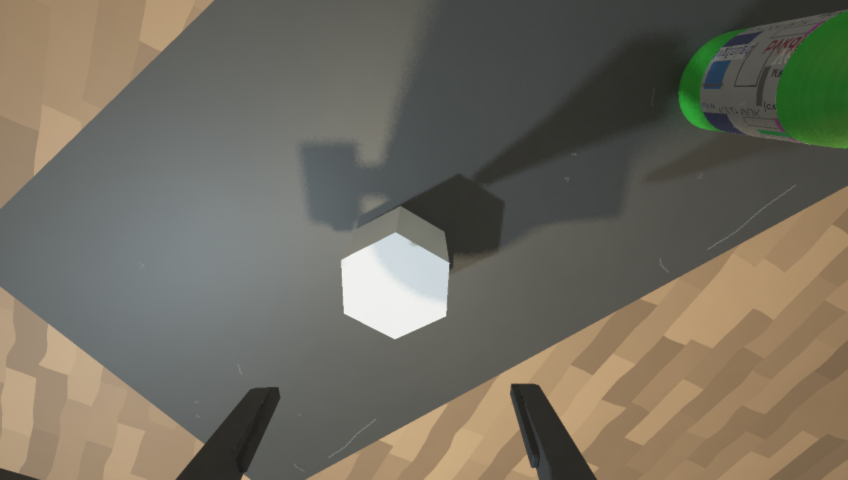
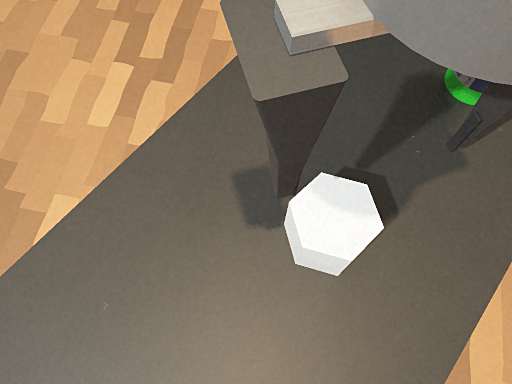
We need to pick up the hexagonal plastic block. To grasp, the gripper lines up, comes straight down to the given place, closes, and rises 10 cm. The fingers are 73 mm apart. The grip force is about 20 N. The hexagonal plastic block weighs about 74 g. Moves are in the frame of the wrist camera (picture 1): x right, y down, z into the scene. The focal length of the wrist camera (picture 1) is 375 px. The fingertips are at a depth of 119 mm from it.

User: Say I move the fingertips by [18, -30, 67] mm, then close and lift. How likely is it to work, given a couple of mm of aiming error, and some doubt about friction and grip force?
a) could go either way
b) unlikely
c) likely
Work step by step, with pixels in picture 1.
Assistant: Open fingertips: [367, 277] and [514, 275]
Their height above the table: 28 mm
Way in: a finger hits the hexagonal plastic block at [363, 292].
Answer: b
